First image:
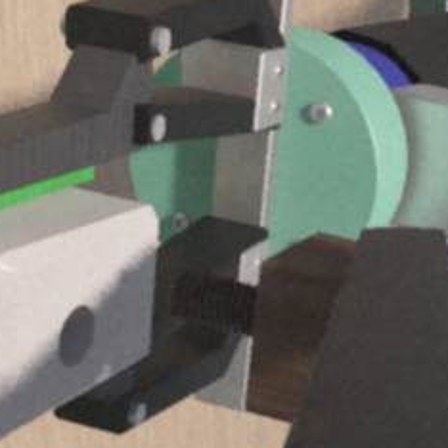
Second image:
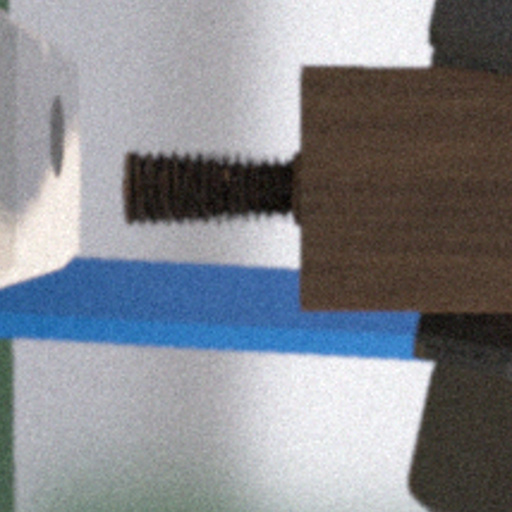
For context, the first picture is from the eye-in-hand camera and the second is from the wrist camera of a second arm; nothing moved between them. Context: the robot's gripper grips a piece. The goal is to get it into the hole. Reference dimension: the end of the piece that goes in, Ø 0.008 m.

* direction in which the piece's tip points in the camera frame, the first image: [-0.94, -0.24, 0.25]
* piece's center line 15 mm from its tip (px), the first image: (270, 315)
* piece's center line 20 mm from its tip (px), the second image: (326, 188)
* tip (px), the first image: (179, 292)
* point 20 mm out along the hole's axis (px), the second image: (237, 136)
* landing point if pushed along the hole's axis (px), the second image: (35, 188)
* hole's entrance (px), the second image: (57, 137)
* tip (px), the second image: (127, 188)
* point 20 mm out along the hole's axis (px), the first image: (200, 369)
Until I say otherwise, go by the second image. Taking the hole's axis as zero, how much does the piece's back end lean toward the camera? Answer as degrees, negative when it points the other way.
0.0
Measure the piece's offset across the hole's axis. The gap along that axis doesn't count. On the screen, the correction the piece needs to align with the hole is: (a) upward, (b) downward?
(a) upward
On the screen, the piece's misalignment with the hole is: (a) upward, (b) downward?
(b) downward
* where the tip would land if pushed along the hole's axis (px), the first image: (125, 278)
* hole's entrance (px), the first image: (77, 336)
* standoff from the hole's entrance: 9.4 mm
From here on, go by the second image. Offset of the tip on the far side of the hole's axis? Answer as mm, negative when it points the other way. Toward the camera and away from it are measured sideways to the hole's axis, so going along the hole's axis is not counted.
-12.7
